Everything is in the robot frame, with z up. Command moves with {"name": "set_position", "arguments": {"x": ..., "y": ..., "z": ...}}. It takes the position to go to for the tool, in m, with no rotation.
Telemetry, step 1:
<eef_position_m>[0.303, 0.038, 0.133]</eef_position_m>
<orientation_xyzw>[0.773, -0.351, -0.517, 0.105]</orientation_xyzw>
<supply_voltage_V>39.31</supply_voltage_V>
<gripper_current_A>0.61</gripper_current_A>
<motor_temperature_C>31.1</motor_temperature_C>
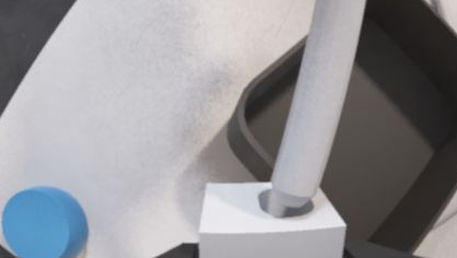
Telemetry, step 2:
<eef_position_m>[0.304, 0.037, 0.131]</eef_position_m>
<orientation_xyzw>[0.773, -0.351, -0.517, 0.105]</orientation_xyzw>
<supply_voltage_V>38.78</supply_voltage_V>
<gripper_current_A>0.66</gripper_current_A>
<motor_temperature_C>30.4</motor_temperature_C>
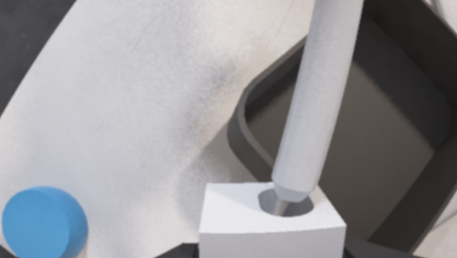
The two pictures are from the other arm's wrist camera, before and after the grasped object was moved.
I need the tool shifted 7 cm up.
{"name": "set_position", "arguments": {"x": 0.304, "y": 0.037, "z": 0.201}}
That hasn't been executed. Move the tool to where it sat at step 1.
{"name": "set_position", "arguments": {"x": 0.303, "y": 0.038, "z": 0.133}}
